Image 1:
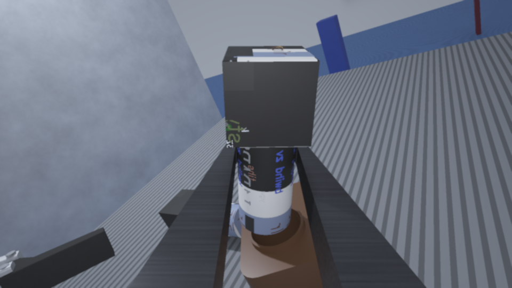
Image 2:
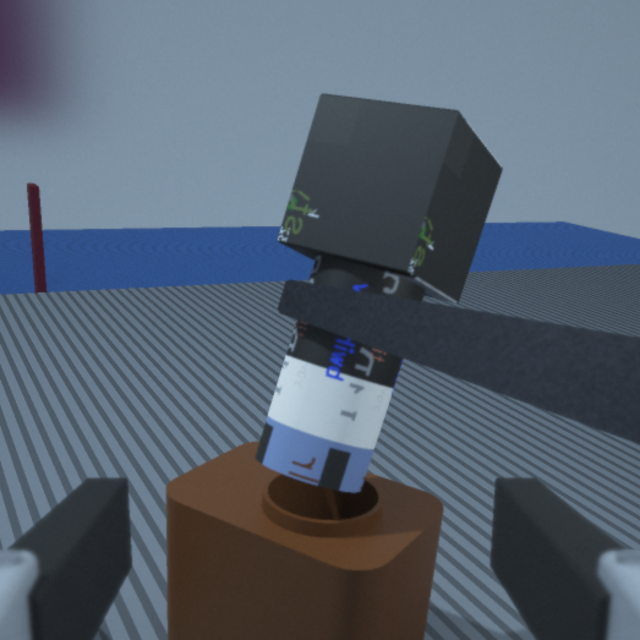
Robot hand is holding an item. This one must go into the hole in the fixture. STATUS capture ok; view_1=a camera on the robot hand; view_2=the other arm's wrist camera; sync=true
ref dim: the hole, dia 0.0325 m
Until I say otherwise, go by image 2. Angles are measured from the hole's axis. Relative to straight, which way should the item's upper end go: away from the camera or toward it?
Its upper end should go toward the camera.

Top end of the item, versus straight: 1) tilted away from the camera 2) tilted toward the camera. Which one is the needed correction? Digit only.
2

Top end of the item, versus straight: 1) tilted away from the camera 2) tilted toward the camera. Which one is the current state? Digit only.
1

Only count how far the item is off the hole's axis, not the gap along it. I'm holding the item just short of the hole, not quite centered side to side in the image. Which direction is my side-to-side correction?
Rightward.

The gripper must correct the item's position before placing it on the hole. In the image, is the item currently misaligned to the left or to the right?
To the left

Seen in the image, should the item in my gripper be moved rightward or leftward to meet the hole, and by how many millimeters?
Rightward, 5 mm

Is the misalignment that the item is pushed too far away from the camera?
No

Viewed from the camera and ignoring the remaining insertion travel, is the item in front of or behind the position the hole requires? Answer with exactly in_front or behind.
in_front

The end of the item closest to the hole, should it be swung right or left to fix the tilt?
It should be swung right.

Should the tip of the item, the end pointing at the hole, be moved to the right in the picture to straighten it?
Yes
